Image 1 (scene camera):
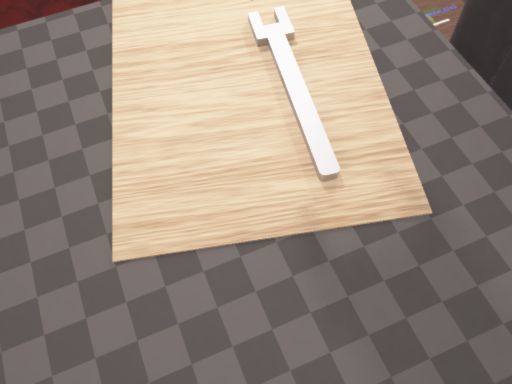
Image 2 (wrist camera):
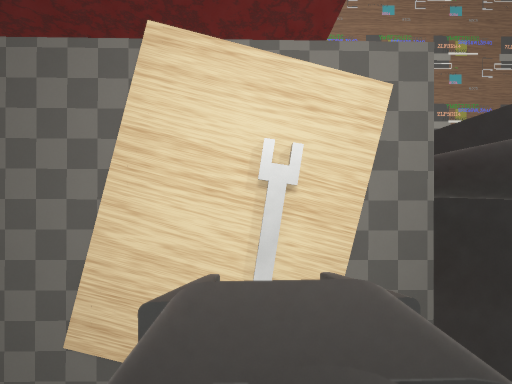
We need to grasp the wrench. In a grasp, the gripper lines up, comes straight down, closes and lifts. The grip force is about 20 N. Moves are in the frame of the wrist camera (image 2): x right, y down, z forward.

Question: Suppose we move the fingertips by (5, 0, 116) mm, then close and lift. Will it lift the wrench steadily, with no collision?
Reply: Yes.
